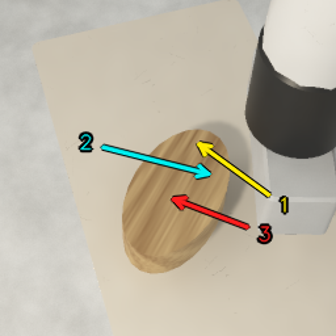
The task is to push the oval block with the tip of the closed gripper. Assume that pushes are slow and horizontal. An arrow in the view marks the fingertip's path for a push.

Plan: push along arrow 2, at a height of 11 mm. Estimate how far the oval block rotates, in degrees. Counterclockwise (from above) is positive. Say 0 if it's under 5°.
-48
